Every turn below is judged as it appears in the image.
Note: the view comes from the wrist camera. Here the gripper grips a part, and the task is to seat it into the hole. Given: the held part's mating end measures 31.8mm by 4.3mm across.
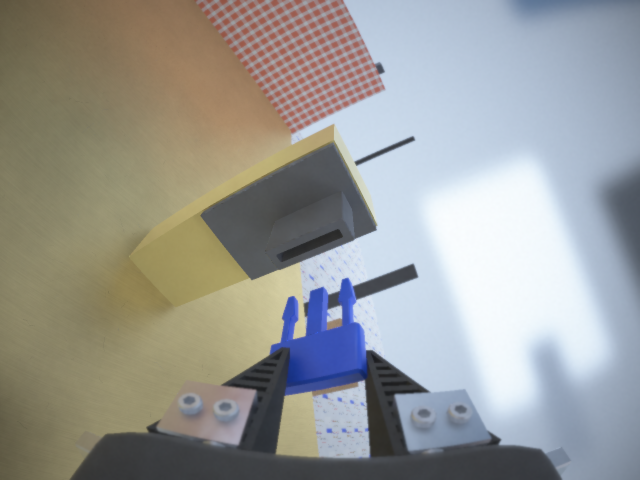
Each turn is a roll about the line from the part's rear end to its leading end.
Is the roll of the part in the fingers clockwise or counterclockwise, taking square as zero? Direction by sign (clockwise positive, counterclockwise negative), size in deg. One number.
-27
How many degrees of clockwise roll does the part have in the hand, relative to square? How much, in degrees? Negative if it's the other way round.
-27
